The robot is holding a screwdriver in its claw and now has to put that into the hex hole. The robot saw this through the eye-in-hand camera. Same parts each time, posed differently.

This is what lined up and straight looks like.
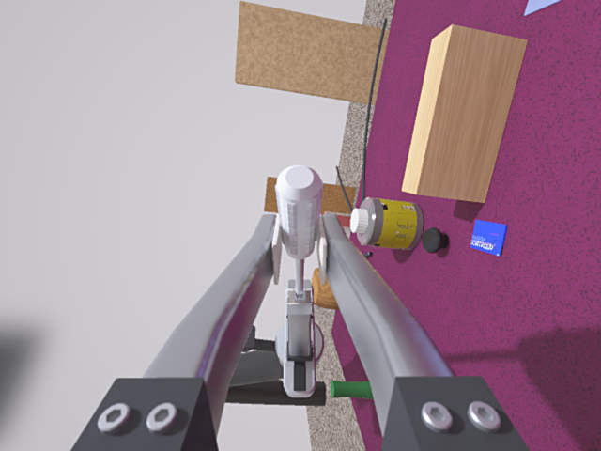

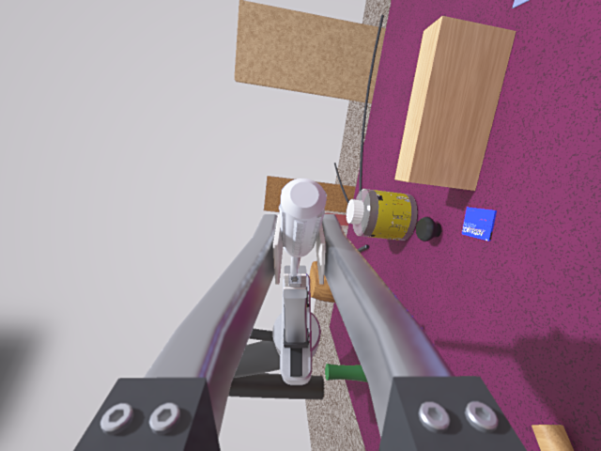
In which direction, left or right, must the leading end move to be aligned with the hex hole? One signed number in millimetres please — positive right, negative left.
0.5
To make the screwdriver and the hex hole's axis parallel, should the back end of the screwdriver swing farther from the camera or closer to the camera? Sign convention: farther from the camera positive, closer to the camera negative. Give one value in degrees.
8.8

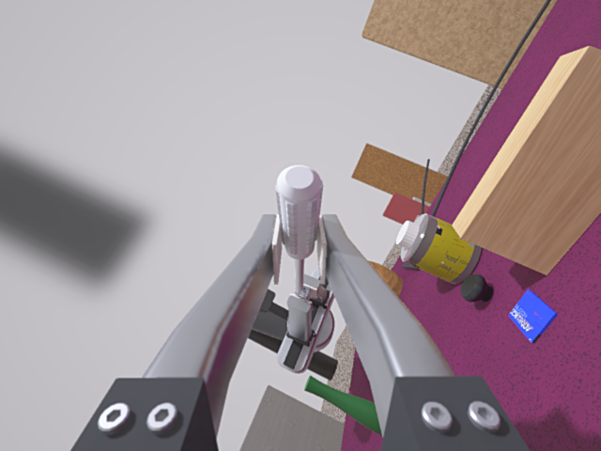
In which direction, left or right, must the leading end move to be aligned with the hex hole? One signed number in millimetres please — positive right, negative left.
1.1
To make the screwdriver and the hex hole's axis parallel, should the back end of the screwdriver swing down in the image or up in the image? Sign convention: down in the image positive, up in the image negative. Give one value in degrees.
6.3
